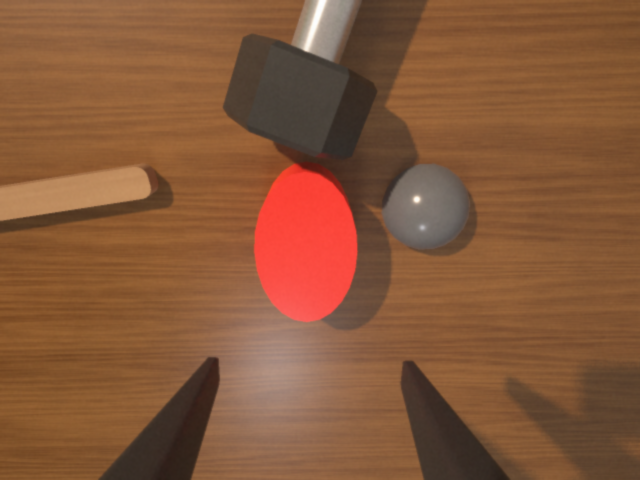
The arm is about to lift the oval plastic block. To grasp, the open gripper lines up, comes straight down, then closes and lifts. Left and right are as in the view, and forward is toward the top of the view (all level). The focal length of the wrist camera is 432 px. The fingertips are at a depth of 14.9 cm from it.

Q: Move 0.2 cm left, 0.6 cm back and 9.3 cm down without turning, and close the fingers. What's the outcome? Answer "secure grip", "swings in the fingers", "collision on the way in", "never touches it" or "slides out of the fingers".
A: secure grip

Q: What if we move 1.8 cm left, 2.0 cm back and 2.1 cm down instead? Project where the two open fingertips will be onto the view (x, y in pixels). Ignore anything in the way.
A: [190, 380] and [345, 383]

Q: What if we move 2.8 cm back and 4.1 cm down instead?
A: [243, 366] and [381, 369]

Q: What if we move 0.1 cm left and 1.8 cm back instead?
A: [221, 411] and [396, 414]

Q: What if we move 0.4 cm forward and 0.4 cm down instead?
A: [220, 351] and [400, 355]
